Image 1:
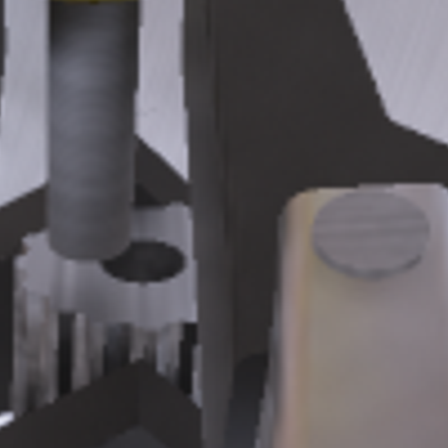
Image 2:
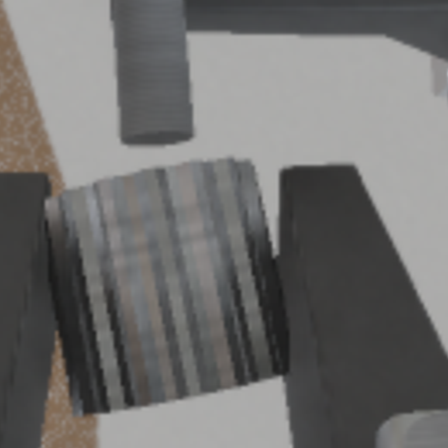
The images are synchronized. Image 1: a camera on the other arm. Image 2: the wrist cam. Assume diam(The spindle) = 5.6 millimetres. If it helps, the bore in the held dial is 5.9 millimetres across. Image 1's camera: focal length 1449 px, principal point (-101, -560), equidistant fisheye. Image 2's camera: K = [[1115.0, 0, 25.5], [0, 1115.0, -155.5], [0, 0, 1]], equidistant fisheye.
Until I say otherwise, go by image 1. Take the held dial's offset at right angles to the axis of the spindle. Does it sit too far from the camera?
Yes.
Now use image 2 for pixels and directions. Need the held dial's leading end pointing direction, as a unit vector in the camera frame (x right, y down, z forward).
[-0.17, -0.87, 0.47]
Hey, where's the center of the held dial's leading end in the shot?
(145, 188)
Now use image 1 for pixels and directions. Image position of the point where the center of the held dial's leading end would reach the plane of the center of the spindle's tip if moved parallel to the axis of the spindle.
(145, 226)
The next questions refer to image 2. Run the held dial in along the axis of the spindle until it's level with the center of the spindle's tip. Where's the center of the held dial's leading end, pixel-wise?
(143, 149)
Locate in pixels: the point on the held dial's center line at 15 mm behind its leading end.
(183, 377)
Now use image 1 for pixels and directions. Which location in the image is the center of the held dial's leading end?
(143, 261)
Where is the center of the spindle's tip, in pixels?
(88, 236)
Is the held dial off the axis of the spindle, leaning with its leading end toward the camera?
No
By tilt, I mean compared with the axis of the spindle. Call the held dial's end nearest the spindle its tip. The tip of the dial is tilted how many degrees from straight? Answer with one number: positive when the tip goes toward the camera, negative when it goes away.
-8°
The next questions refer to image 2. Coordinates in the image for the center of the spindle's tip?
(157, 139)
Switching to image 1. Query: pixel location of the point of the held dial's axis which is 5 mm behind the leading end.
(139, 320)
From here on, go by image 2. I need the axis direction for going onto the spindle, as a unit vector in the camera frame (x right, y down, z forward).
[-0.03, -0.89, 0.45]
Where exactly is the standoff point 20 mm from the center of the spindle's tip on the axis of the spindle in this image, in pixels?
(172, 406)
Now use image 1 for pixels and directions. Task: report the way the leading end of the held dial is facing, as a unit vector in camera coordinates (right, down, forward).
[-0.01, -1.00, 0.01]
